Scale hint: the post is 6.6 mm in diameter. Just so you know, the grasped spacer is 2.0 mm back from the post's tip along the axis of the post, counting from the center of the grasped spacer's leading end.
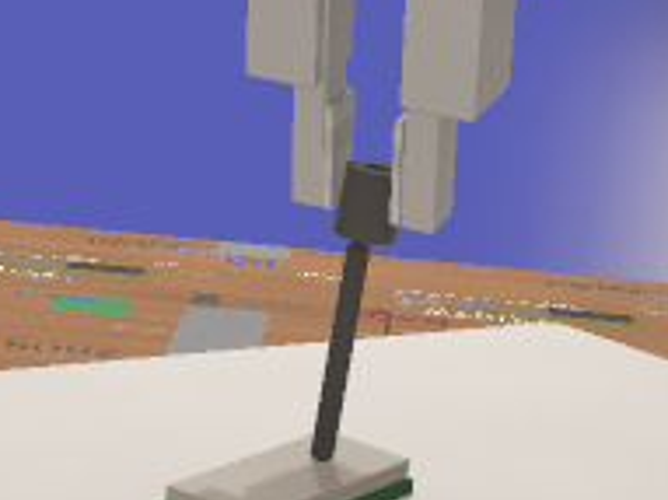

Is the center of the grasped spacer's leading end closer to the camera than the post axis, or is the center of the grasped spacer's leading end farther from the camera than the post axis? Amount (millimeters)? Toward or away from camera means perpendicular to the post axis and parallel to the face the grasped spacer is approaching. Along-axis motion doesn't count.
Hard to tell from this view: somewhere between 5.0 mm closer and 12.0 mm farther. I'd look again from closer, or from another side.
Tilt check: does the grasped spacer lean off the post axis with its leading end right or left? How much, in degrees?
Left, 2 degrees
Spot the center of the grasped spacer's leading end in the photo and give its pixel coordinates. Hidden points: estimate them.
[363, 236]
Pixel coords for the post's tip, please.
[359, 242]
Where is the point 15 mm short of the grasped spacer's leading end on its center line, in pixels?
[374, 183]
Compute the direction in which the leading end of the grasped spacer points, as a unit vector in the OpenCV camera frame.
[-0.14, 0.94, 0.32]
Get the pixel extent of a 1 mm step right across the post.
3.7
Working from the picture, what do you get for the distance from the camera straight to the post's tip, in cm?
64.6 cm
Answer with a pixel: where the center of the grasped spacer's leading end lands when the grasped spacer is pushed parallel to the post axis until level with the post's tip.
[362, 243]
